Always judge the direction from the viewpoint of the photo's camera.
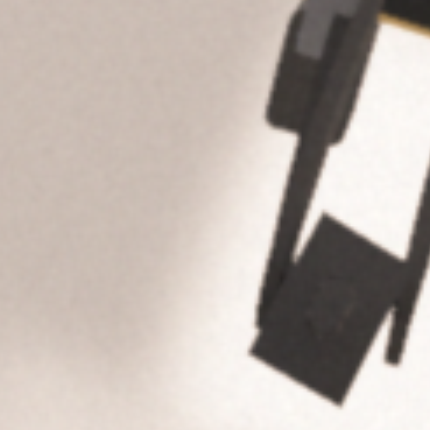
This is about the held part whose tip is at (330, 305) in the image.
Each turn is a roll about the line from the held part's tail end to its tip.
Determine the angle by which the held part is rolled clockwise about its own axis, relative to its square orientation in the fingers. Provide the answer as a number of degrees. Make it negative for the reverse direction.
14.6
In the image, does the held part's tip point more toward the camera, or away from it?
Toward
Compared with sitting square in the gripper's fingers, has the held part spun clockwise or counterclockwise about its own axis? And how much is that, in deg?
Clockwise, 14.6°
